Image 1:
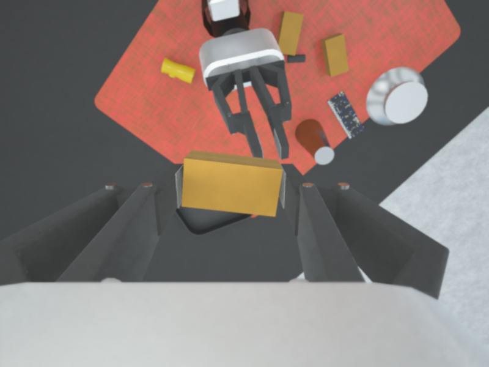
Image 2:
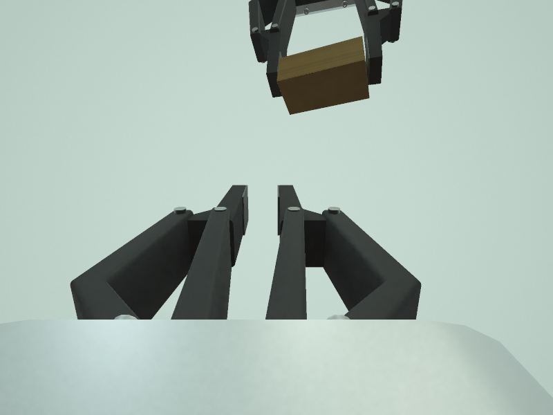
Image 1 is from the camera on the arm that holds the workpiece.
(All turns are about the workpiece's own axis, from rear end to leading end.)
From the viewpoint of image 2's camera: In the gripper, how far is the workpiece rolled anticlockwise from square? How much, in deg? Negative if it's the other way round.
7

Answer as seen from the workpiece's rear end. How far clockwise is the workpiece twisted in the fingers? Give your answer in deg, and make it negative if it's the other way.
7

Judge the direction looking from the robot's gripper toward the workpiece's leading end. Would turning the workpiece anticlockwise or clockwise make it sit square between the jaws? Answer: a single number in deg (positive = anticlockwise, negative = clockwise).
7

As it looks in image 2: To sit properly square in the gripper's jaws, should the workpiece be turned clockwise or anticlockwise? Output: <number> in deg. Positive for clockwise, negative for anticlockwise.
7
